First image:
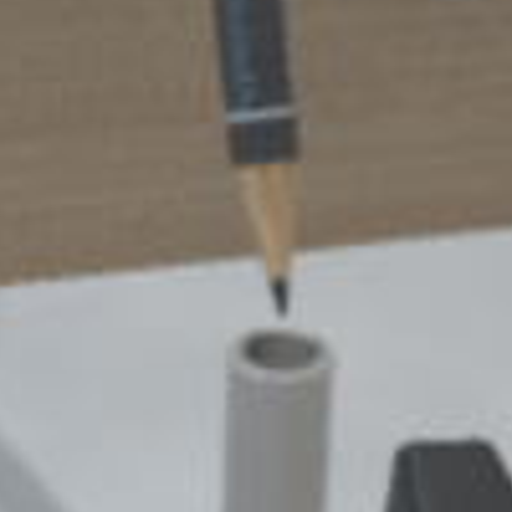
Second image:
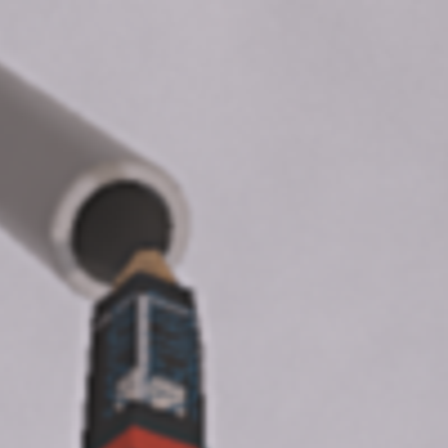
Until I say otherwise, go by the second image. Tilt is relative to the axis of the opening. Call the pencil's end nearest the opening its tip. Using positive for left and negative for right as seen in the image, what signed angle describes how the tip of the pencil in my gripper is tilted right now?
-21°

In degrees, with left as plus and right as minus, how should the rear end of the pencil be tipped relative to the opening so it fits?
-21°

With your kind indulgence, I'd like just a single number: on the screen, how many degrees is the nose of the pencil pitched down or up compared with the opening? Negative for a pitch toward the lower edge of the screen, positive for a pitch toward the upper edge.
+2°

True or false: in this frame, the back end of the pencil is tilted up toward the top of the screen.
False
